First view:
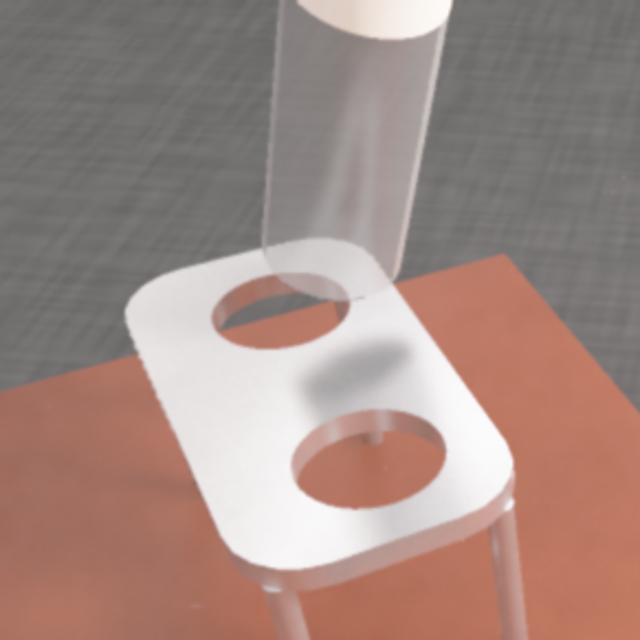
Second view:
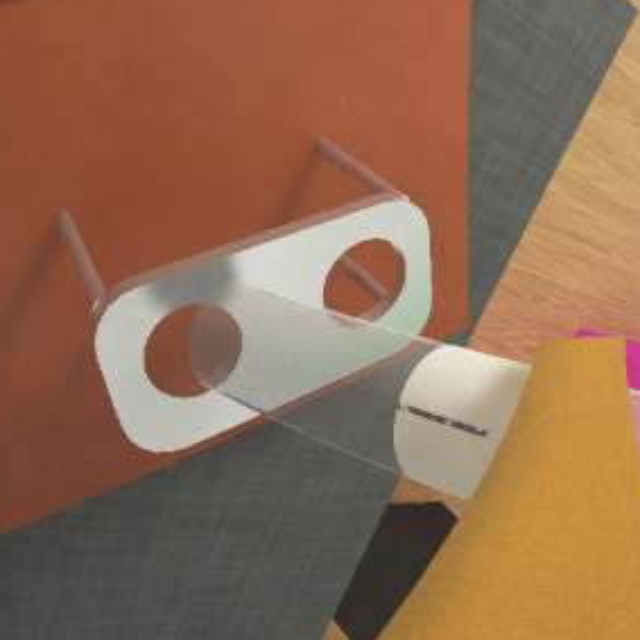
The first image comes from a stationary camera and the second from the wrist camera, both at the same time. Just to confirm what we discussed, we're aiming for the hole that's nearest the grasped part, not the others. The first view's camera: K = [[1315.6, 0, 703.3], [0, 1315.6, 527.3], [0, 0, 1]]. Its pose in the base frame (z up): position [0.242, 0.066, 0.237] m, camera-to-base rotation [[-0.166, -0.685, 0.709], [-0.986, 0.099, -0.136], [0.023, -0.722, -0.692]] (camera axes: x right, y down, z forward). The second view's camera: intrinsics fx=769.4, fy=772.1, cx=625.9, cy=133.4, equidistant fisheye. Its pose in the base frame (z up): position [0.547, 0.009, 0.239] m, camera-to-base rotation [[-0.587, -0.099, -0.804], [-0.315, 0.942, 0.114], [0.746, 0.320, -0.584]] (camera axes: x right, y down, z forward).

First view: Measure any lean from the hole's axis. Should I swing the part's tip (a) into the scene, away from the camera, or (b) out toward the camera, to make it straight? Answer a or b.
b

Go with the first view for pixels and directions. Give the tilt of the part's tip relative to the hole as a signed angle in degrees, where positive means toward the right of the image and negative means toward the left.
-13°

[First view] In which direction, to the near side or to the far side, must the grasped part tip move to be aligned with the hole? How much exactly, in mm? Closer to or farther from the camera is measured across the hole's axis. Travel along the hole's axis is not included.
Far side, 4 mm

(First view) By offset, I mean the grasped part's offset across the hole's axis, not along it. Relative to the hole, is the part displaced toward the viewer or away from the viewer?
Toward the viewer

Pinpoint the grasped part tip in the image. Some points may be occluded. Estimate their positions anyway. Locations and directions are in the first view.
(332, 254)

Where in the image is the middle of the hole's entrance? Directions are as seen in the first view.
(281, 309)

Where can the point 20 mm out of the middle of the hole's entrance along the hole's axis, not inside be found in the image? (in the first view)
(260, 221)

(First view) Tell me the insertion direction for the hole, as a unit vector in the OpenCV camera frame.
[-0.02, 0.72, 0.69]

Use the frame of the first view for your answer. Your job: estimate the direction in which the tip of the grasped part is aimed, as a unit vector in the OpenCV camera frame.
[-0.31, 0.54, 0.78]

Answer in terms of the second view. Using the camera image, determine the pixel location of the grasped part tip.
(230, 336)

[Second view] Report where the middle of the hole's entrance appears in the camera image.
(193, 352)

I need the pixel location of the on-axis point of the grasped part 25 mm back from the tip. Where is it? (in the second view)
(303, 366)

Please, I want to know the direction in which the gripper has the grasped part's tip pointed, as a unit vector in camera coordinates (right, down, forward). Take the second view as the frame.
[-0.92, -0.08, 0.39]

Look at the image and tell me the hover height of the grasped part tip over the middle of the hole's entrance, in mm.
13 mm

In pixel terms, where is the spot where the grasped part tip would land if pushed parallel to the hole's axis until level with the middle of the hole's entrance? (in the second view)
(208, 308)

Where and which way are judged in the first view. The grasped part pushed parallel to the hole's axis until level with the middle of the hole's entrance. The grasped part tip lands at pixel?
(343, 311)

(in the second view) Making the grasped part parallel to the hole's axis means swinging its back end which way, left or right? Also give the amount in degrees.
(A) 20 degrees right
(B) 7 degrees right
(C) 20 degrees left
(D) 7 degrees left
C
